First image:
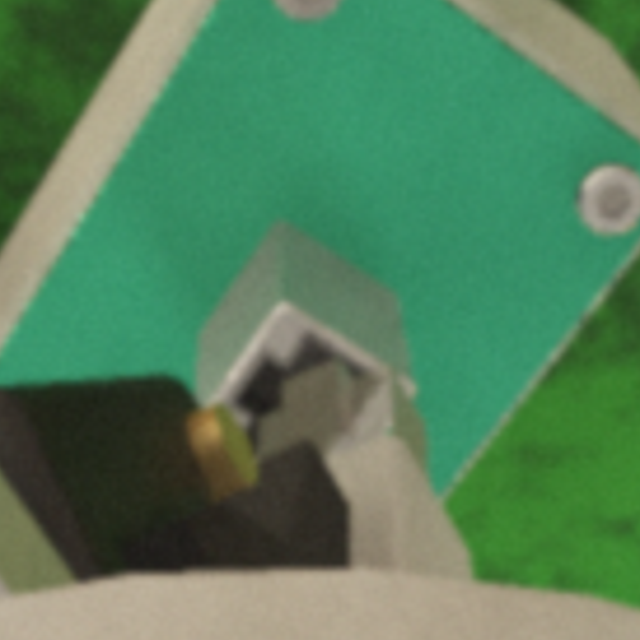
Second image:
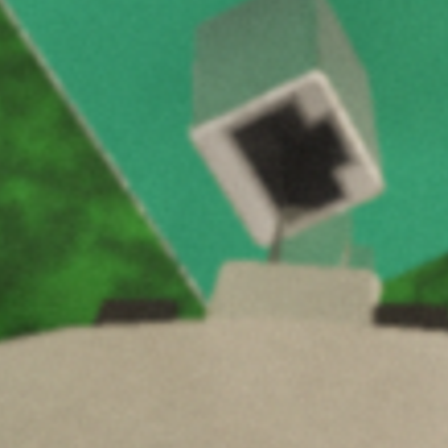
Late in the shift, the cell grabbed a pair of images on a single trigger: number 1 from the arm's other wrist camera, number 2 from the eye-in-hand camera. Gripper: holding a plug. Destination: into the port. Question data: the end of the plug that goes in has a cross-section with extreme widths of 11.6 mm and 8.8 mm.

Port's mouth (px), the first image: [303, 413]
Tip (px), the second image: [315, 265]
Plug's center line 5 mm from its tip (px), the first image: [342, 455]
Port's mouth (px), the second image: [289, 164]
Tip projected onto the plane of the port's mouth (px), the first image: [337, 369]
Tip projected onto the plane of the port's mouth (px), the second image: [310, 204]
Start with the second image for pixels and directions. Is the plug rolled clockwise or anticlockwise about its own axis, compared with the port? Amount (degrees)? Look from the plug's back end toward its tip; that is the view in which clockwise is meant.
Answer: Clockwise, 28°
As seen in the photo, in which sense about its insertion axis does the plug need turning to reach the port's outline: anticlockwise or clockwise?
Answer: anticlockwise
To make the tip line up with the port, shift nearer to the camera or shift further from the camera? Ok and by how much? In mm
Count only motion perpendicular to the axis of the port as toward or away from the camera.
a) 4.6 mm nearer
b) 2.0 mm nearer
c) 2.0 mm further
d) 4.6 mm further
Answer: a
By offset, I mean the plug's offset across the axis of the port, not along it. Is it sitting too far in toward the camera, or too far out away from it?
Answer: Too far out away from it
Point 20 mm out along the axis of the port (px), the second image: [296, 280]
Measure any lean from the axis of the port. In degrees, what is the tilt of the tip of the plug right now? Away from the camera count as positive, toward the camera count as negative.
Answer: +7°
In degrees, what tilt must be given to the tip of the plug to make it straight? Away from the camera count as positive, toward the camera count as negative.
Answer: -7°
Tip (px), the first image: [342, 420]
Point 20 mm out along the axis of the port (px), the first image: [309, 515]
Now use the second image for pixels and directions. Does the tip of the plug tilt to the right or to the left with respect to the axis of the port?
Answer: Right
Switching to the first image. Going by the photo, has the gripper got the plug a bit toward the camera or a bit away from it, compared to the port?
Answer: A bit toward the camera, 3.8 mm.
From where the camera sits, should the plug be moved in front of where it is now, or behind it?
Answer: behind
